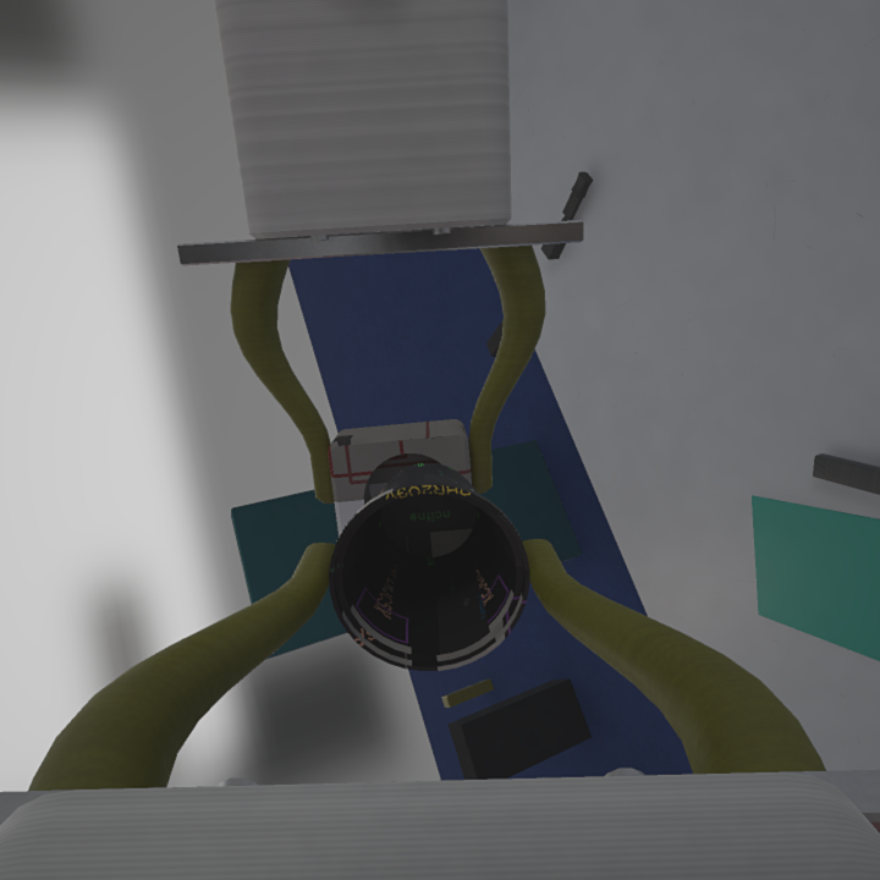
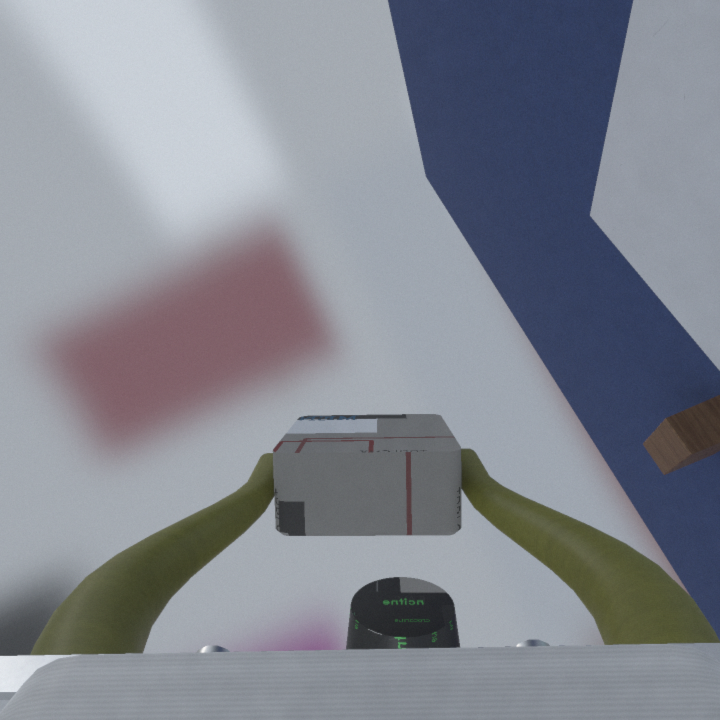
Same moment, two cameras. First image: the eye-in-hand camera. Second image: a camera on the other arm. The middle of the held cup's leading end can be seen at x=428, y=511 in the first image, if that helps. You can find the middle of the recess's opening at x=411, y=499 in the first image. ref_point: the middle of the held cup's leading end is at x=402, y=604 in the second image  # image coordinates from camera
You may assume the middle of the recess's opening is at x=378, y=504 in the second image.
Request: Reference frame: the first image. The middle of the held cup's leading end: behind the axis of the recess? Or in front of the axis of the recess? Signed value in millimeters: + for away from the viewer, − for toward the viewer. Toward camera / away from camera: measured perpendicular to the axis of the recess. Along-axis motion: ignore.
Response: -5
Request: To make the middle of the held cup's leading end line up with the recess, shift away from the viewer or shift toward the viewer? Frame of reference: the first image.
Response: Away
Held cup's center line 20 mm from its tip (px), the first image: x=429, y=538
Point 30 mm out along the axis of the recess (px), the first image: x=408, y=532
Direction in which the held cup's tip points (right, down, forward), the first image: [-0.02, -0.21, 0.98]
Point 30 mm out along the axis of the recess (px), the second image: x=380, y=607
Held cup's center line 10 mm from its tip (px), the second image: x=402, y=638
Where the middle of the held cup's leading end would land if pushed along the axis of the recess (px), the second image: x=400, y=510
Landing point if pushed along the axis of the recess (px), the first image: x=428, y=484
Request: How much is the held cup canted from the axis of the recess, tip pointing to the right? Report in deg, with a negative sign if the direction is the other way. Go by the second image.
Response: 0
